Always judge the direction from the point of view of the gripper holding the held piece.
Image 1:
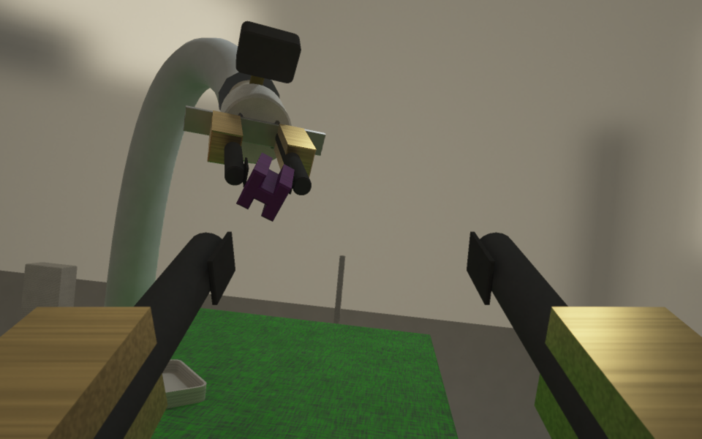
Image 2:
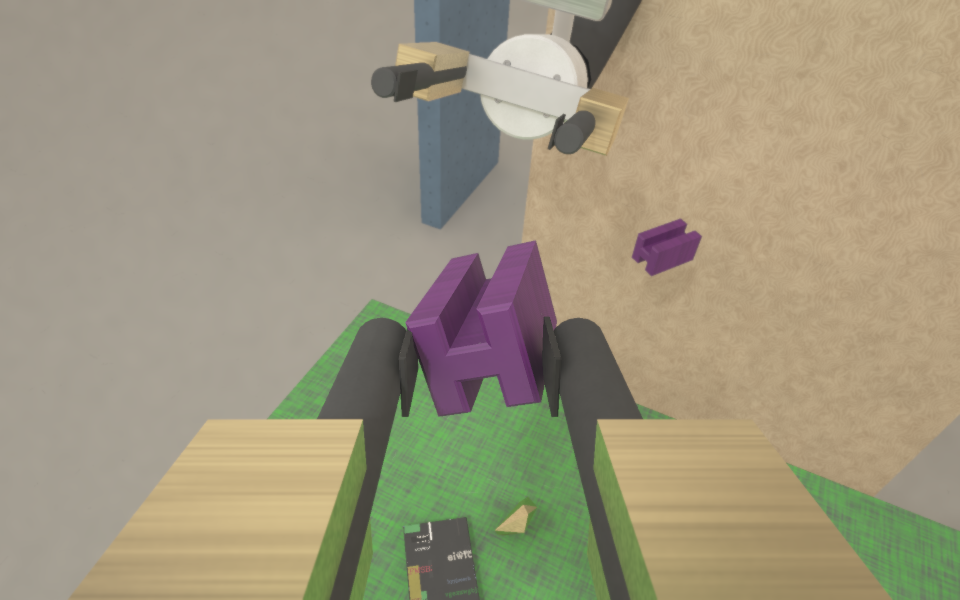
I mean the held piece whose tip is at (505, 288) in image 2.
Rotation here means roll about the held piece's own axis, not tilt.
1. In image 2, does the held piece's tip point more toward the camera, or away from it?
away
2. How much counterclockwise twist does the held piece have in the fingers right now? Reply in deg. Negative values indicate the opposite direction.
16.2
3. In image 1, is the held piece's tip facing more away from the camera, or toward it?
toward
